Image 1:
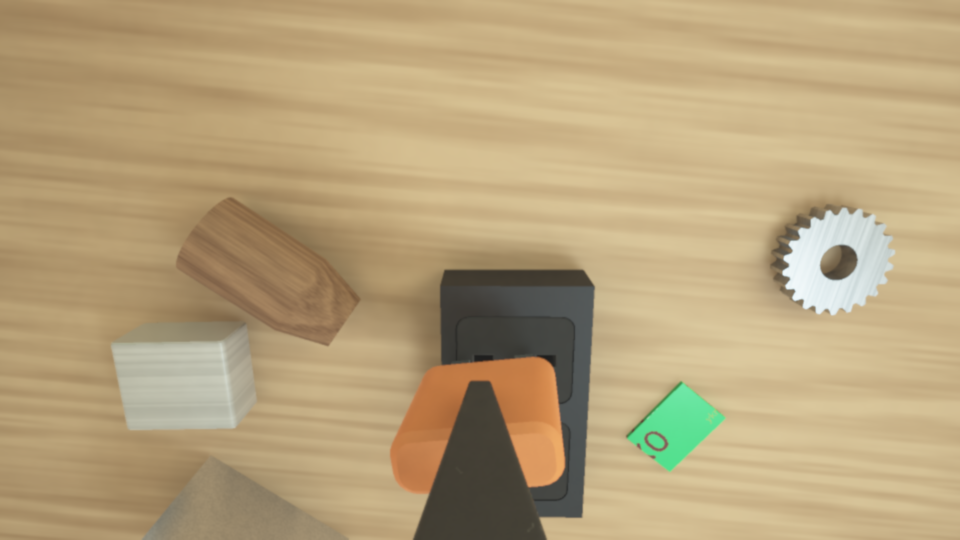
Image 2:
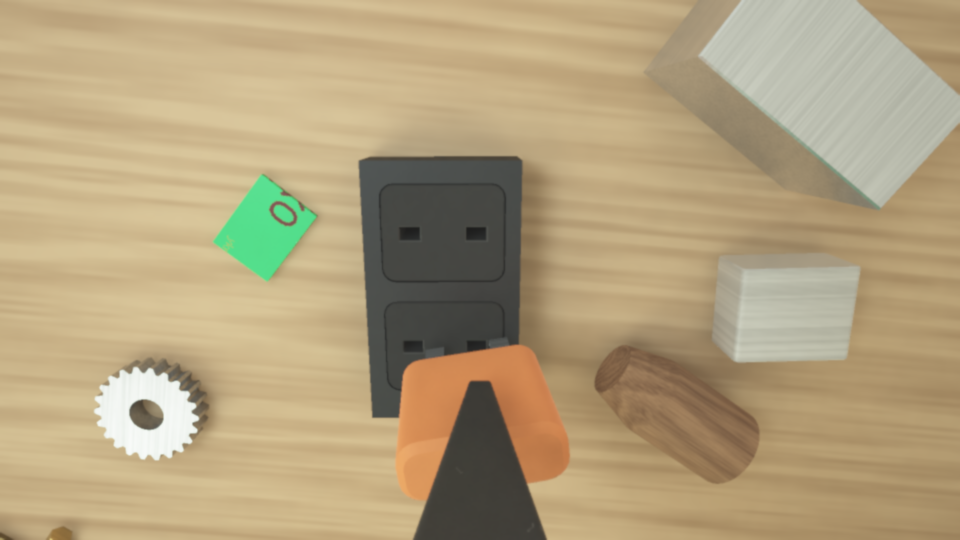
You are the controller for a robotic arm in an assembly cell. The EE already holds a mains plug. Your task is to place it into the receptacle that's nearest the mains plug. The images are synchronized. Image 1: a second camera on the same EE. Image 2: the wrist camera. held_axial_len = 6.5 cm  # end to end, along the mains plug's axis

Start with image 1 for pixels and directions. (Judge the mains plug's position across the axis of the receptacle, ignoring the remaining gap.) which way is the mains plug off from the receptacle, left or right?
left
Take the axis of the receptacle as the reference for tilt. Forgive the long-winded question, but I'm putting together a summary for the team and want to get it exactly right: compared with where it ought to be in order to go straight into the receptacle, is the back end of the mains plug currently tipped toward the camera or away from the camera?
Toward
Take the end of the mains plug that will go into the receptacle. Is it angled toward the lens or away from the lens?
Away from the lens
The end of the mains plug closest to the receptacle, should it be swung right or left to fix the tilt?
It should be swung left.
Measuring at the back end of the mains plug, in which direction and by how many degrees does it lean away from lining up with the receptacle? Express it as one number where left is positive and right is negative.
+4°
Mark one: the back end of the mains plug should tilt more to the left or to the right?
right
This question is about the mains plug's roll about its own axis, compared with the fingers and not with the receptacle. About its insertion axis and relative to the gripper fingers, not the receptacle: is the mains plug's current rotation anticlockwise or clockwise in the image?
anticlockwise
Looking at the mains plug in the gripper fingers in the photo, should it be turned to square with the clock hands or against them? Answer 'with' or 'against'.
with
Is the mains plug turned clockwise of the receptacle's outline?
No.
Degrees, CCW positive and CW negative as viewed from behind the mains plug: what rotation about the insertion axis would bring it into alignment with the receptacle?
-8°
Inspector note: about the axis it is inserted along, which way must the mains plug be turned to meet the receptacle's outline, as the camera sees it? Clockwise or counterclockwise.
clockwise
